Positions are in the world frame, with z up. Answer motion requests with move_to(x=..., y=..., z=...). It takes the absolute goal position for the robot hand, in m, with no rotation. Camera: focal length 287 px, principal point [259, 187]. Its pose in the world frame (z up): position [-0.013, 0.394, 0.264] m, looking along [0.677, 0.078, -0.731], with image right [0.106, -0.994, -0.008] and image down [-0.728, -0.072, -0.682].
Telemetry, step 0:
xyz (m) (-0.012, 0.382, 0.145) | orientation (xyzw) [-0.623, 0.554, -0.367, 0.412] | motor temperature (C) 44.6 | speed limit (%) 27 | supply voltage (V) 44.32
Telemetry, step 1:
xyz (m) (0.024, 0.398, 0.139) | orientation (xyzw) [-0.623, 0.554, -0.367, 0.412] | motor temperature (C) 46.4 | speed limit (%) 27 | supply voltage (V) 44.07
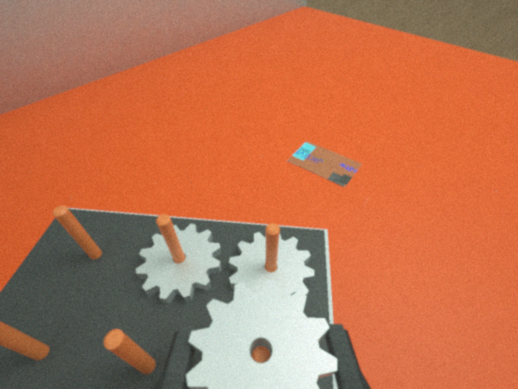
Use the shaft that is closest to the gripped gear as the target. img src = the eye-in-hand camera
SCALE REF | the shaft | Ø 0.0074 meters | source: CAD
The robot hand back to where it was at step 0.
move_to(x=-0.012, y=0.382, z=0.145)

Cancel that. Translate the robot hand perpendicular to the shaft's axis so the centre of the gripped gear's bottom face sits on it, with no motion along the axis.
move_to(x=0.024, y=0.398, z=0.139)
